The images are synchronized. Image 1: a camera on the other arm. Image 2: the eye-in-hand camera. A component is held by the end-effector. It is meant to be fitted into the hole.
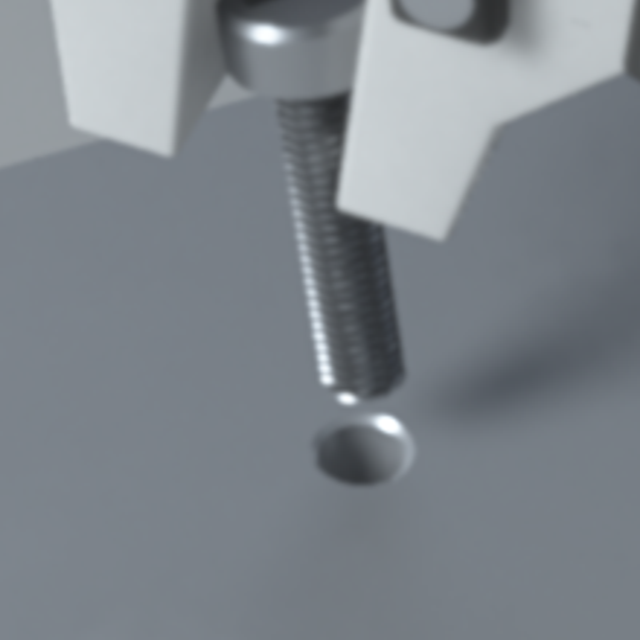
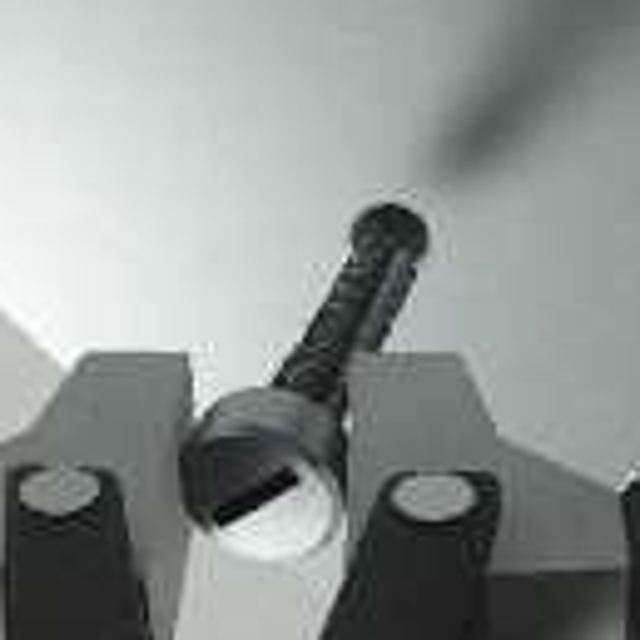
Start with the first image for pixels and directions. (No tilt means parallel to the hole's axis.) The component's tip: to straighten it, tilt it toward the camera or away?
Away, by 3°.
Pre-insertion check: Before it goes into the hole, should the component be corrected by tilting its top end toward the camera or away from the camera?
Its top end should be tilted 3° toward the camera.
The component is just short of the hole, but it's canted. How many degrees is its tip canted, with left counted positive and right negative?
-7°
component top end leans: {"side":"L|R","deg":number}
{"side":"L","deg":7}
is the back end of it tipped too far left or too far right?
left
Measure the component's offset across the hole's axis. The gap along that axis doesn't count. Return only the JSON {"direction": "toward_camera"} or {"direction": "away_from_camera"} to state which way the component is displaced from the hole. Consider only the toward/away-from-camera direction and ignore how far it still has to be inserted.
{"direction": "away_from_camera"}
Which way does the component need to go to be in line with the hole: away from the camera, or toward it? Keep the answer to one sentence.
It needs to go toward the camera.
